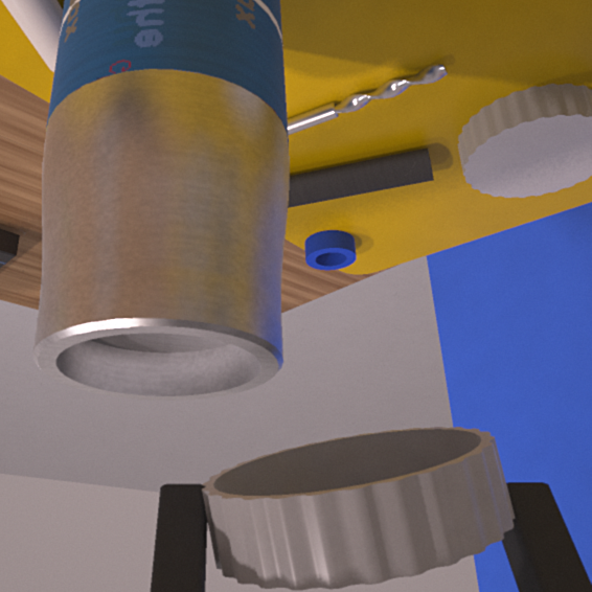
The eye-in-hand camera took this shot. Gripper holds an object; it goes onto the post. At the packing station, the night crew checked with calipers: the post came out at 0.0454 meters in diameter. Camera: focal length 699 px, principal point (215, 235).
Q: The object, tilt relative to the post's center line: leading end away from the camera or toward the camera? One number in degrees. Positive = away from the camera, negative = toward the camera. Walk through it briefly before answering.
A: If it were straight, the object would be seen about 80° from end-on
It's seen about 100° from end-on
Its rear end leans 100 - 80 = 20° away from the camera, so its leading end points toward the camera
Final answer: -20
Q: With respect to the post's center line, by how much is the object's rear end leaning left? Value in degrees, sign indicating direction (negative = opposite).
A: -10
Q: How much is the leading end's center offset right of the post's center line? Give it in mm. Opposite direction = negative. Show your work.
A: Leading end at (343, 458), post at (159, 368)
Gap along the axis ≈ 15.7 mm
Pushed straight on, it lands at (336, 370)
Its miss has a component of 176.9 px right
Scale that way ≈ 5.46 px/mm
Offset = 176.9 / 5.46 = 32.4 mm
Final answer: 32.4
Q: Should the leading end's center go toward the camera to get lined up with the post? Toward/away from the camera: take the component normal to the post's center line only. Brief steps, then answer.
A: Leading end at (343, 458), post at (159, 368)
Gap along the axis ≈ 15.7 mm
Pushed straight on, it lands at (336, 370)
Its miss has a component of 3.6 px away from the camera
Scale that way ≈ 1.66 px/mm
Offset = 3.6 / 1.66 = 2.2 mm
Final answer: Yes
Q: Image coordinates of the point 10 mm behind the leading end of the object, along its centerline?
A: (356, 518)
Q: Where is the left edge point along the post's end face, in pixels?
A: (41, 370)
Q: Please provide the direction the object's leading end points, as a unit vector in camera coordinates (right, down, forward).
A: [-0.19, -0.97, 0.17]
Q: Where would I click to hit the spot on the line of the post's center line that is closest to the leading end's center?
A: (155, 457)
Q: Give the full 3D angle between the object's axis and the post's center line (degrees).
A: 22°
